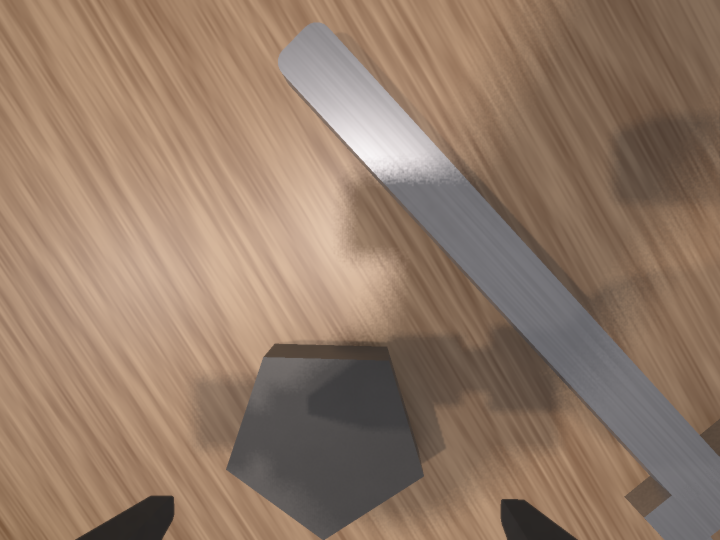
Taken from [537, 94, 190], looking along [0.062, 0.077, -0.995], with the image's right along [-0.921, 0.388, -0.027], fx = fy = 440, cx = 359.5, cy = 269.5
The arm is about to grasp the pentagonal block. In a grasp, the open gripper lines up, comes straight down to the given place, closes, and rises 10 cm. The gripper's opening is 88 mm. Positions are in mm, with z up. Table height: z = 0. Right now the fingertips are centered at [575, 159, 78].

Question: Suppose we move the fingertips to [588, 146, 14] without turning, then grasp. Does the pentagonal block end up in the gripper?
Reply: Yes

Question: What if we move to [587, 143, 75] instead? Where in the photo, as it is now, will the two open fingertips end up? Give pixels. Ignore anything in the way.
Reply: [116, 462] and [434, 465]

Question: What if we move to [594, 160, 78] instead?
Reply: [112, 532] and [434, 536]

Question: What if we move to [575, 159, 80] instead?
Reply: [170, 510] and [503, 514]

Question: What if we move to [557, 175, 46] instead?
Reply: [281, 467] and [539, 470]

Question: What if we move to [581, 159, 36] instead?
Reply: [210, 439] and [451, 441]

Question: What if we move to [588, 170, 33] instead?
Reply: [210, 466] and [444, 468]
